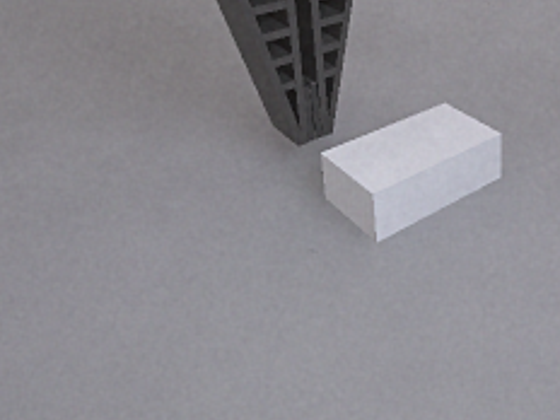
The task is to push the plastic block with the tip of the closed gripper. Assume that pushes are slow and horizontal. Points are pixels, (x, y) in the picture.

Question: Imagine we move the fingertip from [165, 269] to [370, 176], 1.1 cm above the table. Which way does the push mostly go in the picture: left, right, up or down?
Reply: right

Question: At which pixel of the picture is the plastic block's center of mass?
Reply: [414, 165]

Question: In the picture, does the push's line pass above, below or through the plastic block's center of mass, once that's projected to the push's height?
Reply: Through it

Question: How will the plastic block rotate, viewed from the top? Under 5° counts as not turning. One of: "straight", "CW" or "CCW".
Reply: straight
